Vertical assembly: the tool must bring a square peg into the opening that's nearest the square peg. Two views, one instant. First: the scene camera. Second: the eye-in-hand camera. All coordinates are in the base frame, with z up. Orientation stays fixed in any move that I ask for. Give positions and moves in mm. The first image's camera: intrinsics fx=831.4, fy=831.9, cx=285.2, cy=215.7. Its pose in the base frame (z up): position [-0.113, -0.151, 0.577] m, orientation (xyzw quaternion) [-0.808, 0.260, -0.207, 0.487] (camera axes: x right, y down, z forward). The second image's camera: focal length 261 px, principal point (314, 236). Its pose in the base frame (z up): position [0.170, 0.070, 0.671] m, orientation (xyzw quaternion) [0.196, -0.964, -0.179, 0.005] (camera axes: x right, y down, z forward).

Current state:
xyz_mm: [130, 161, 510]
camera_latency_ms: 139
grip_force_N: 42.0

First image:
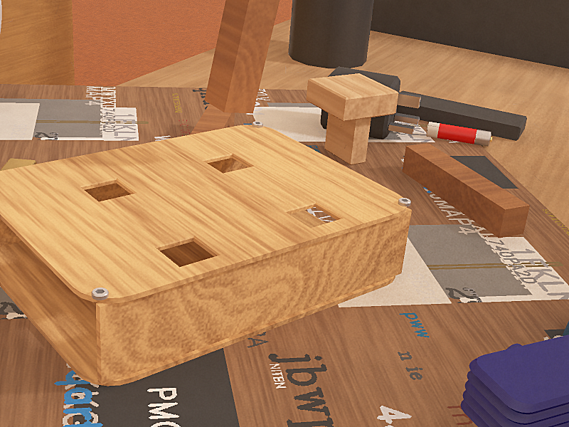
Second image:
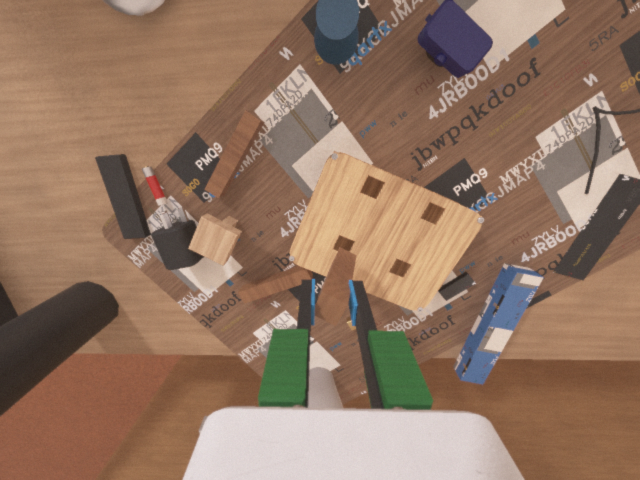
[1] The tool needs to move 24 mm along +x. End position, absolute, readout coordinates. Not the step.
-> [154, 161, 510]
